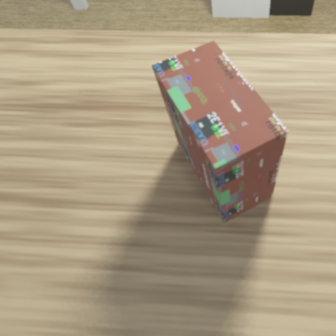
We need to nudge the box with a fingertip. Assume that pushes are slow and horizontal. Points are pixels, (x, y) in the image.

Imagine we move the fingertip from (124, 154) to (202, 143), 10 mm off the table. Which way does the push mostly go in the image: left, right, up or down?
right

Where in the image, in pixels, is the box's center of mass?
(219, 138)

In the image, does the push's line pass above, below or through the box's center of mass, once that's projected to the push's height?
Above it

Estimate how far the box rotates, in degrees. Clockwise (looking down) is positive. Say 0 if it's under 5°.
31
